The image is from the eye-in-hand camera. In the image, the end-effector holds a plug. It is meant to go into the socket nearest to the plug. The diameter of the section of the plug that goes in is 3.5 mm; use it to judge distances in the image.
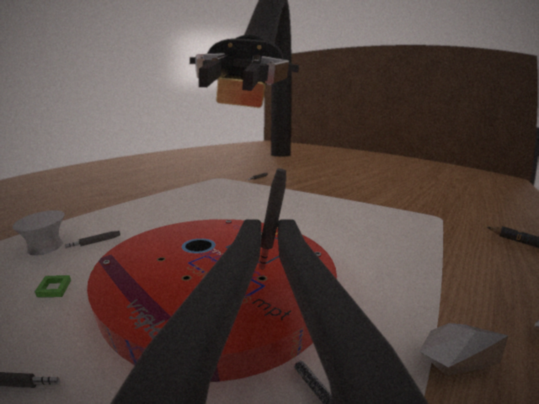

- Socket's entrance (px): [262, 278]
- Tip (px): [261, 268]
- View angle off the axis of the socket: 58 degrees
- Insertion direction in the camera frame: [-0.01, 0.96, 0.29]
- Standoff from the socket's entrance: 6.5 mm
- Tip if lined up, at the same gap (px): [262, 267]
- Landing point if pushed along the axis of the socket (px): [261, 279]

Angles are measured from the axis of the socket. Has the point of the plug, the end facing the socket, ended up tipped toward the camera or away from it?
Away from it

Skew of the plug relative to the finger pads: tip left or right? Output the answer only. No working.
Left

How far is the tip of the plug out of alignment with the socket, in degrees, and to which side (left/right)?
9 degrees, left

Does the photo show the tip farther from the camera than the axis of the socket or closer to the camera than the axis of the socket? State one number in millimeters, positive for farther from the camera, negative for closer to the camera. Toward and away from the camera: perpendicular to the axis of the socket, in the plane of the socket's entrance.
-0.7
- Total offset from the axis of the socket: 0.7 mm
